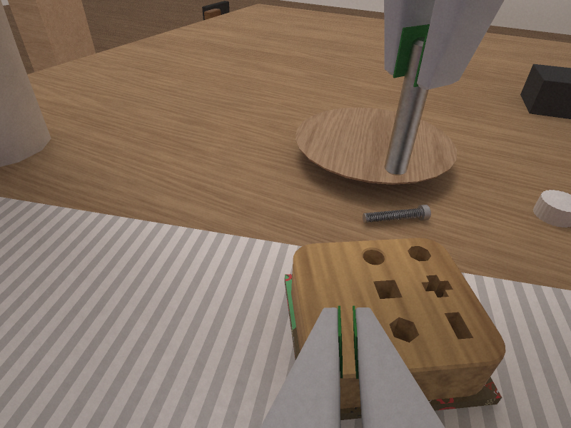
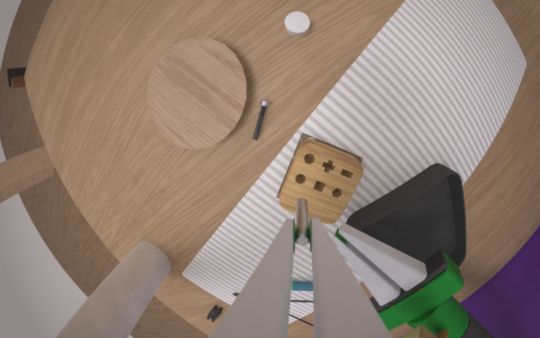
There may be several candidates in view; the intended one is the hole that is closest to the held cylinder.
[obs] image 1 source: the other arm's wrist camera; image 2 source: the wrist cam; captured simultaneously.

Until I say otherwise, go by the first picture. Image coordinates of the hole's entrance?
(374, 256)
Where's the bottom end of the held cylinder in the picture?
(394, 171)
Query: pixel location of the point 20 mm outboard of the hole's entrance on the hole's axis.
(382, 220)
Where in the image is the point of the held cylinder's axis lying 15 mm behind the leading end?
(404, 133)
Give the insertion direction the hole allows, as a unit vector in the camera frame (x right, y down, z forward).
[-0.03, 0.78, 0.62]
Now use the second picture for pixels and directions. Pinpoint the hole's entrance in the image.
(300, 179)
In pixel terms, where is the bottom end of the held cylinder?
(301, 201)
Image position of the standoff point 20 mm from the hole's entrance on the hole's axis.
(300, 188)
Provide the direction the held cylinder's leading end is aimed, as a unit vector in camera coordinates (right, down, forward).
[0.12, -0.32, 0.94]
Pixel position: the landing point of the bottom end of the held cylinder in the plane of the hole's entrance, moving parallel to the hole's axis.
(301, 179)
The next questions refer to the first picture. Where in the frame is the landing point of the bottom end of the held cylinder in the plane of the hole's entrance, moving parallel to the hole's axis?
(374, 256)
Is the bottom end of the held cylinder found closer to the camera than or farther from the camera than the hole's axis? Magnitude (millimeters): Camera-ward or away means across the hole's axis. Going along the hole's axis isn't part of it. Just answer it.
0 mm
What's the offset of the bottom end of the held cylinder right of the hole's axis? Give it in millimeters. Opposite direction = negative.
0
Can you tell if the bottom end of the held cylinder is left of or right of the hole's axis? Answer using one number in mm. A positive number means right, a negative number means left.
0
